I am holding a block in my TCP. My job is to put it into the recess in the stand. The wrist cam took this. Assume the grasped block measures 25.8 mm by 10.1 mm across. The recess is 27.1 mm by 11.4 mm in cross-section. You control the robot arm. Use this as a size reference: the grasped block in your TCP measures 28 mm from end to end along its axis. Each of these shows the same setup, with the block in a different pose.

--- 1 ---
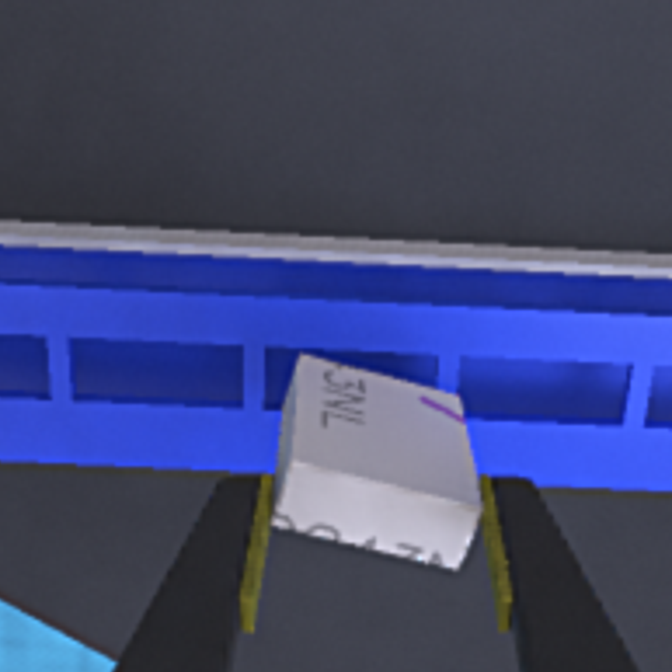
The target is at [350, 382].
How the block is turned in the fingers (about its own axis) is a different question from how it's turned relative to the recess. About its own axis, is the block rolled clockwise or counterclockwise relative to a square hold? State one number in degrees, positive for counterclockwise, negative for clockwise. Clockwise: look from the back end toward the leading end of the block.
-18
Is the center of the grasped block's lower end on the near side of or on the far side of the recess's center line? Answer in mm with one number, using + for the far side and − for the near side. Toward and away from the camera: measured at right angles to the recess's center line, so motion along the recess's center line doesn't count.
2.8

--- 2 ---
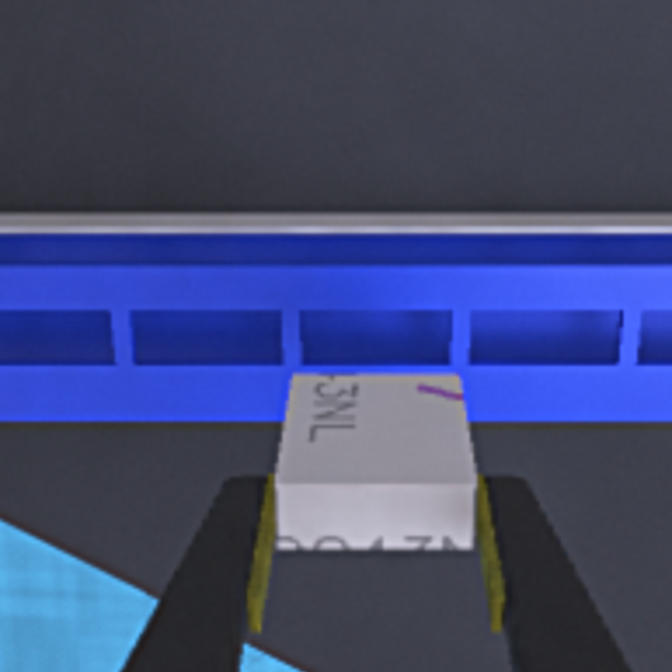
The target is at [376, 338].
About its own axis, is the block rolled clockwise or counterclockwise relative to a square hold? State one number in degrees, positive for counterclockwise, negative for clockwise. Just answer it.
0
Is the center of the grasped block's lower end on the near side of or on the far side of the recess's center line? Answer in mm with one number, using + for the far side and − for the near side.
0.0

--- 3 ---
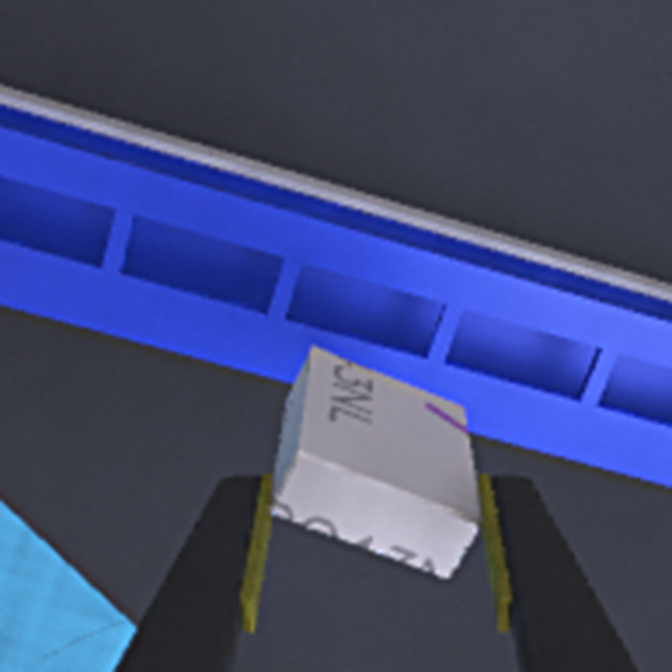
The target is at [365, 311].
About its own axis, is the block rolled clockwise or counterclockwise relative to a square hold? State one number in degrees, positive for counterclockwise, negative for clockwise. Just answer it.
-24
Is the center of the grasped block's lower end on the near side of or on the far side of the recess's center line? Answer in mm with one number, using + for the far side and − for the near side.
5.6

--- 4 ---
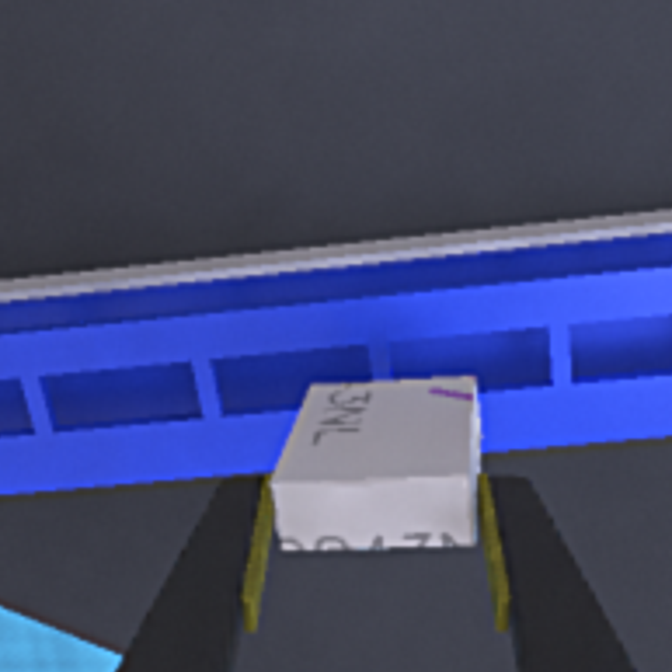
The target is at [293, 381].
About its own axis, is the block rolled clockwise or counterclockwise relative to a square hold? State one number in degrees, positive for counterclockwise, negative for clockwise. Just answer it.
7
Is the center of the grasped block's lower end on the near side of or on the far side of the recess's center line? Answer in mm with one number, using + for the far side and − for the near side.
-4.4

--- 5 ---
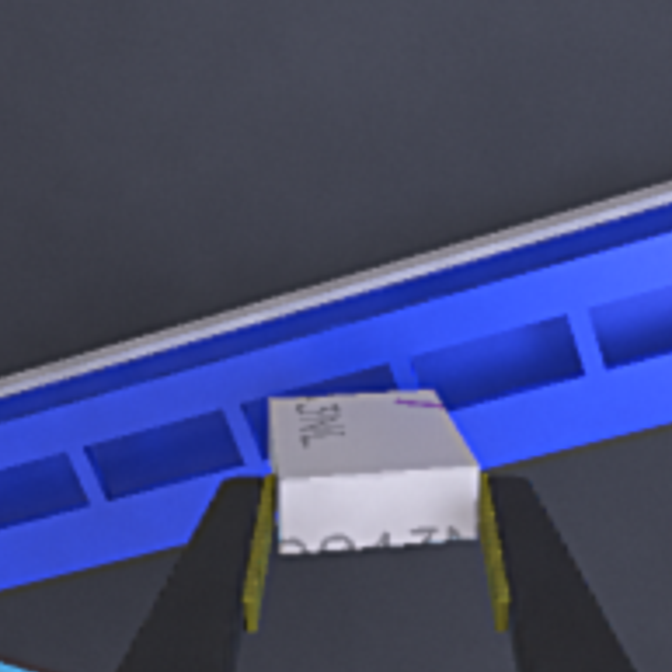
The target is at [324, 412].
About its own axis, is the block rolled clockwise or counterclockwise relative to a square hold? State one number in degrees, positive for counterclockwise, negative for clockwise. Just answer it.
0
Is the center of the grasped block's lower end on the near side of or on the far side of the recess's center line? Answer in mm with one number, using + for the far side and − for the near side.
-5.0

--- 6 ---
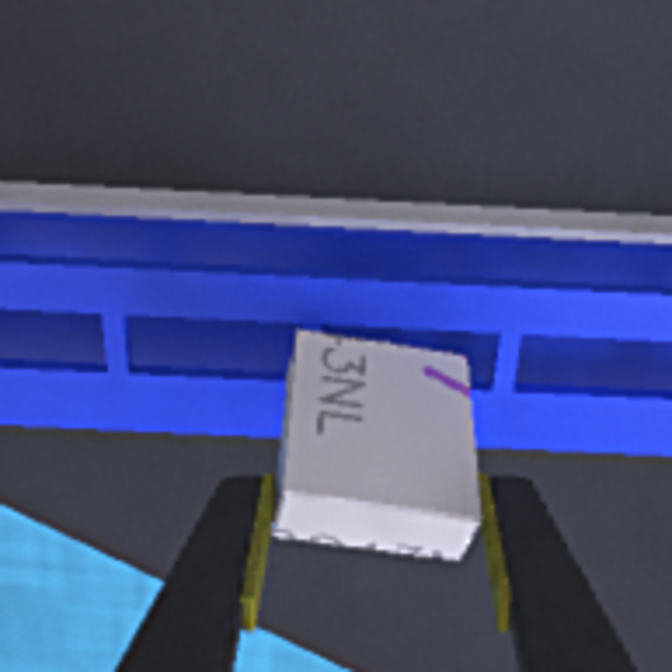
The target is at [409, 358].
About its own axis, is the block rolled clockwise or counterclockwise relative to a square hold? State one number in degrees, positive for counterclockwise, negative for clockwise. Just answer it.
-13
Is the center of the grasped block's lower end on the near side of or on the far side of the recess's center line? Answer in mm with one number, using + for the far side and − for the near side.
-0.3

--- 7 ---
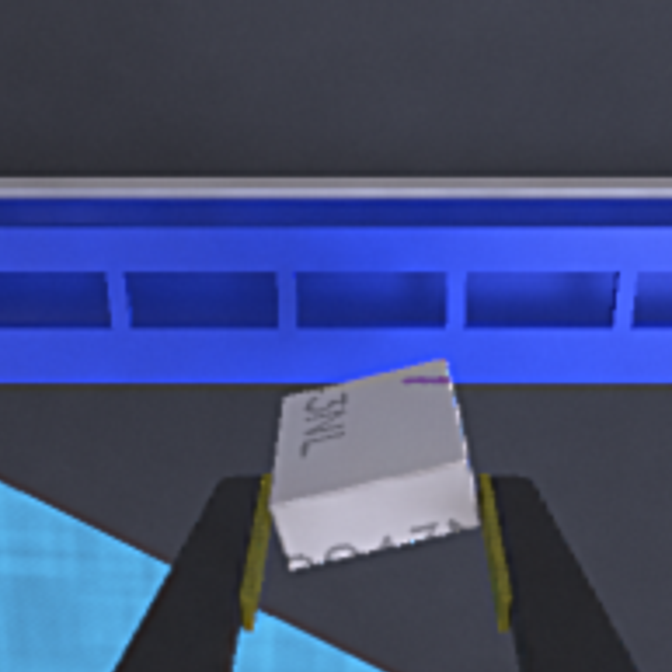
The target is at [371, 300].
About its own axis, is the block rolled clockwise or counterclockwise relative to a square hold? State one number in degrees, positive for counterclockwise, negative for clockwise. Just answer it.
14
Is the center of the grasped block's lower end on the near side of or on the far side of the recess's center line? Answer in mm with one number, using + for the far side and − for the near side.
6.0

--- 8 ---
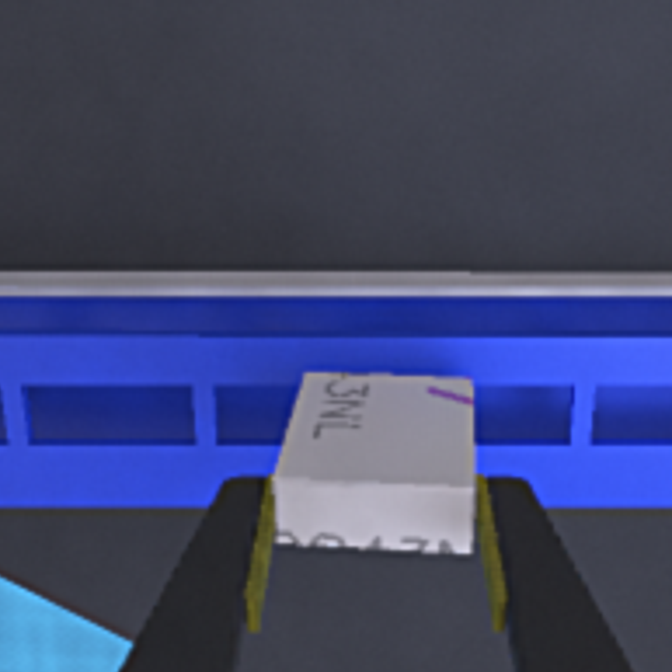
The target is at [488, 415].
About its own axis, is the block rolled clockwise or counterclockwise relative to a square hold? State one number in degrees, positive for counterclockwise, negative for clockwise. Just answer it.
0
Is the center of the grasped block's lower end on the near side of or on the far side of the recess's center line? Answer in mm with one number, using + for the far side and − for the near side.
-5.8
